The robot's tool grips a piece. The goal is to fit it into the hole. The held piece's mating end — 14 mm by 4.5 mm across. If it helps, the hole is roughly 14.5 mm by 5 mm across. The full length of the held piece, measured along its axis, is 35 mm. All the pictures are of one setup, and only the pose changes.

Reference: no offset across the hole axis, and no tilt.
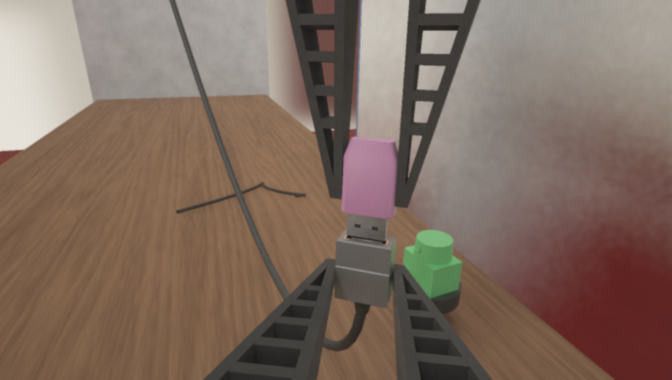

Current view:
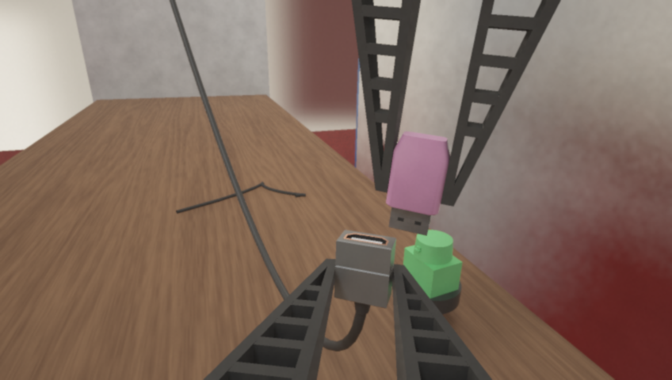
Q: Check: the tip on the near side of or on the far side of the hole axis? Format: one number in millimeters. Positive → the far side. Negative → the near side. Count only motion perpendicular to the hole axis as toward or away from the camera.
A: 5.4
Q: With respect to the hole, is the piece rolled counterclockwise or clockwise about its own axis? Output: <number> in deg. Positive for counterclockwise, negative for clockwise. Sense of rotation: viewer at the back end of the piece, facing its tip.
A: -1.3
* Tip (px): (408,229)
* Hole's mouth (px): (366,238)
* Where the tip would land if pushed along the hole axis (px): (407,236)
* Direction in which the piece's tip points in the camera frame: [-0.09, 0.92, 0.38]

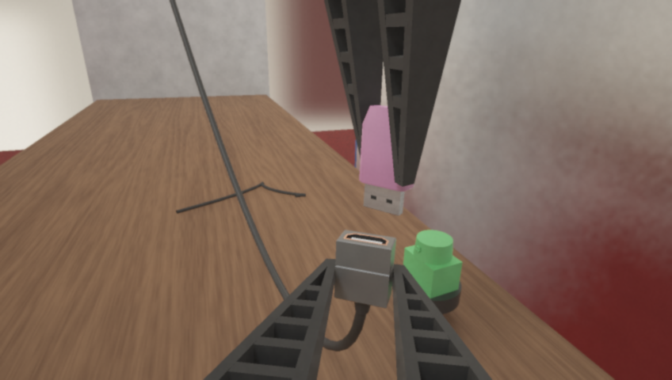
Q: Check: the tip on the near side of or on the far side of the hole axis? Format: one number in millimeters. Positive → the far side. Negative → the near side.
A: -0.8
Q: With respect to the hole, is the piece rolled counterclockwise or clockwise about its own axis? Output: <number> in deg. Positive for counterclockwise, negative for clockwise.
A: -19.8
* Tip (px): (383,209)
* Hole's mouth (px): (366,238)
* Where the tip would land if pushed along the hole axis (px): (381,240)
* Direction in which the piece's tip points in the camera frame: [-0.04, 0.96, 0.29]
